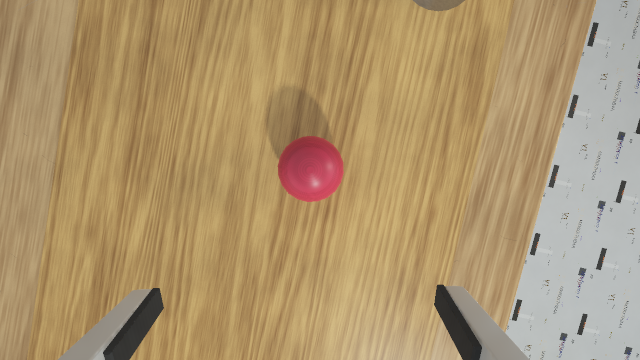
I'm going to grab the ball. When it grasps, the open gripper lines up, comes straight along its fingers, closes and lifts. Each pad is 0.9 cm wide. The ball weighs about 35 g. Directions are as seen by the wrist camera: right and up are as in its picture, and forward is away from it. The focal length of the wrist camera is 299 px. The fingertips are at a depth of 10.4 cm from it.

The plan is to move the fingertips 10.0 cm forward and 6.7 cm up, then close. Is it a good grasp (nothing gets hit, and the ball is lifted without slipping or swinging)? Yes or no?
No
